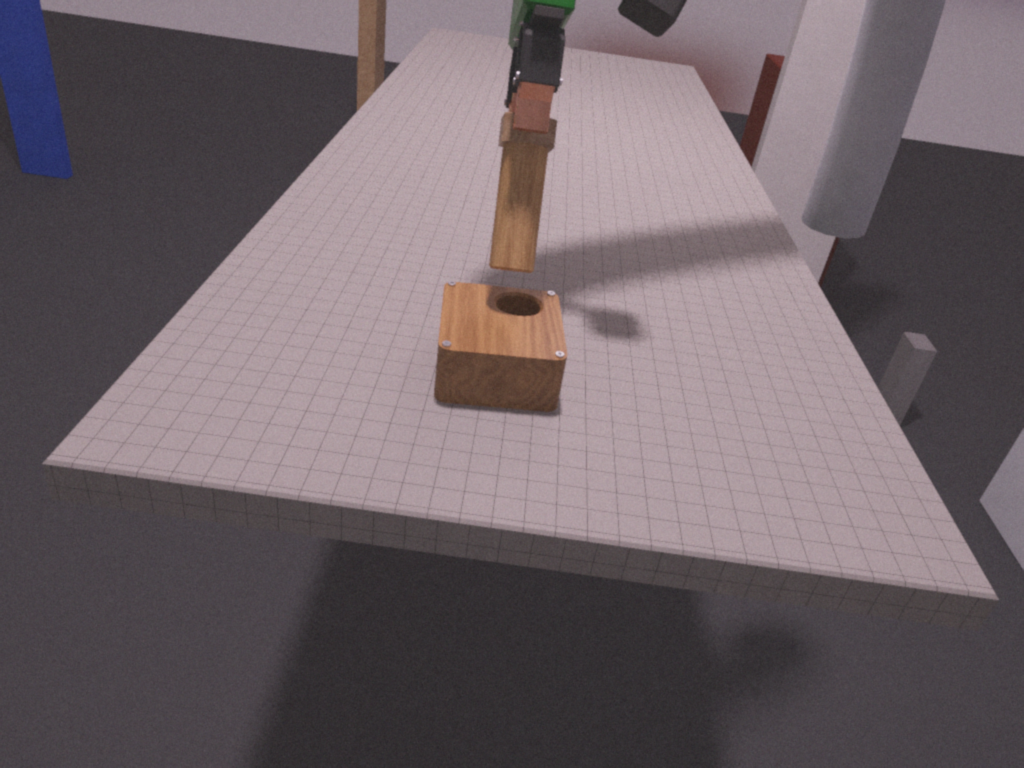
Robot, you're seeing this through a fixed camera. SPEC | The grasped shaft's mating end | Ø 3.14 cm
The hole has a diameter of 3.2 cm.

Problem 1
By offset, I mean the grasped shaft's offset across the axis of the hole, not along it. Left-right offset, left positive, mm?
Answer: 8.6 mm
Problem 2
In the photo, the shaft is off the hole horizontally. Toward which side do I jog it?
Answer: The right side
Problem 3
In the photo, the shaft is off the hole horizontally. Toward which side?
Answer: The left side
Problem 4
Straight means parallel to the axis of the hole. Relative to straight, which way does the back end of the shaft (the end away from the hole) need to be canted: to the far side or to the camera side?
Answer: Camera side
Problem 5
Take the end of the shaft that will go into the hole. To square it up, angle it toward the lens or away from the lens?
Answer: Away from the lens
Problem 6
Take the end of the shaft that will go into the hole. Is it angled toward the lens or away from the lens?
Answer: Toward the lens
